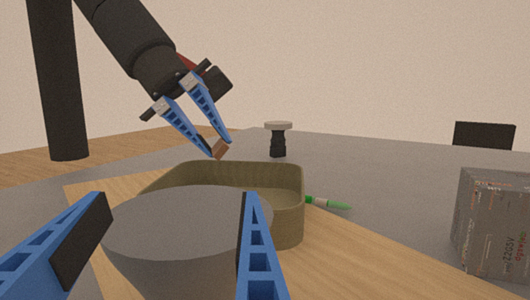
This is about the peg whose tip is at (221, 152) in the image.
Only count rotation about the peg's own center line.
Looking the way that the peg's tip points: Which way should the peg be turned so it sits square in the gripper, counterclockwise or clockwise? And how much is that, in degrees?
Counterclockwise, 9°
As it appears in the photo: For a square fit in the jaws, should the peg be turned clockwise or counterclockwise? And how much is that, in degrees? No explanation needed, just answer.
Clockwise, 9°
